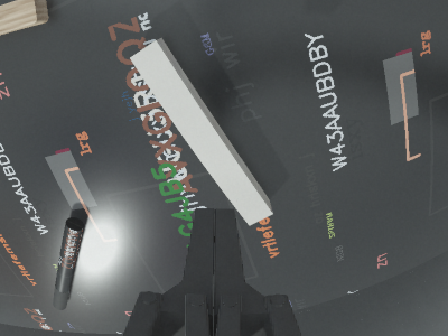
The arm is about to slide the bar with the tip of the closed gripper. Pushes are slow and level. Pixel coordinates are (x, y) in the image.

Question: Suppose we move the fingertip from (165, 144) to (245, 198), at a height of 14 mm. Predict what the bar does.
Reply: It slides, and turns counterclockwise by about 10° (seen from above).
